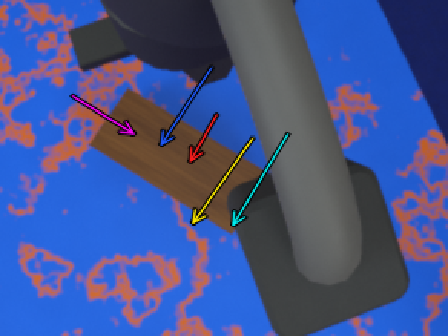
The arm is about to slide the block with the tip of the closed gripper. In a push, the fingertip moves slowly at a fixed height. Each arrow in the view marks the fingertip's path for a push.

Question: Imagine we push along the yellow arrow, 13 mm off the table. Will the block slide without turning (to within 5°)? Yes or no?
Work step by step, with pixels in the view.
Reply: The push goes from (252, 138) to (193, 222).
In the view, it goes mostly down.
The center of mass is at (180, 161).
The push's line passes right of the center of mass.
Pushing down, right of the center of mass, turns it clockwise.
Answer: No
